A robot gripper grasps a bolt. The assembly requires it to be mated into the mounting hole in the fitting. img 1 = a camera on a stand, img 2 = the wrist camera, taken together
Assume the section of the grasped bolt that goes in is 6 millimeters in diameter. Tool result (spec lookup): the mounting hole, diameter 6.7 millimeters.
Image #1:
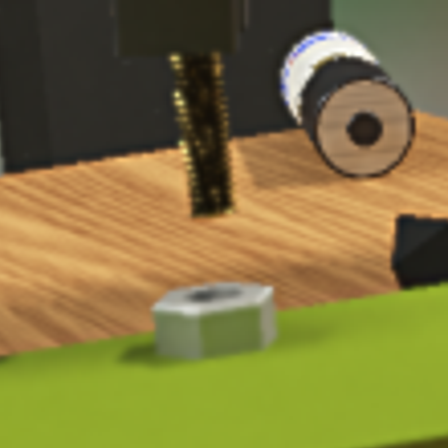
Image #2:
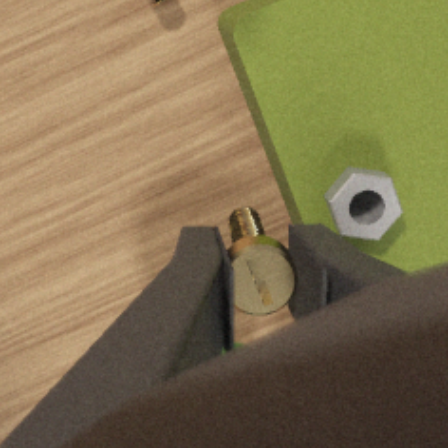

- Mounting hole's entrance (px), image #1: (212, 295)
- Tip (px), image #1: (214, 215)
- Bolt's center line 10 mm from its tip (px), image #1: (204, 129)
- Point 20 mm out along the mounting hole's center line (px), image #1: (196, 113)
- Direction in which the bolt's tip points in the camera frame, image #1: [0.13, 0.91, 0.38]
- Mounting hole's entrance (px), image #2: (366, 207)
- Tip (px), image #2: (244, 221)
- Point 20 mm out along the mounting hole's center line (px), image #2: (396, 237)
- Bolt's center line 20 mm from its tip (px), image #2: (253, 258)
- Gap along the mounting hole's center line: 4.5 mm
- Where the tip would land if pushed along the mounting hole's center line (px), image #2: (241, 215)
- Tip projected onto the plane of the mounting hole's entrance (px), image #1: (217, 253)

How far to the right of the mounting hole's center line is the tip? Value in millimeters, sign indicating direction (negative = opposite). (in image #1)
1.0

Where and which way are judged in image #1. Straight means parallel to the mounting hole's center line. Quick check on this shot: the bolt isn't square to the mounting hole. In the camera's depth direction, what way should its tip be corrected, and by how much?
Away from the camera, 2°

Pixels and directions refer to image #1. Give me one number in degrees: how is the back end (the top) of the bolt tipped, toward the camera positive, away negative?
-2°

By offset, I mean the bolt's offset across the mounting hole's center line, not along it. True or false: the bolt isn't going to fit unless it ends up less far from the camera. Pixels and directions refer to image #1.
True
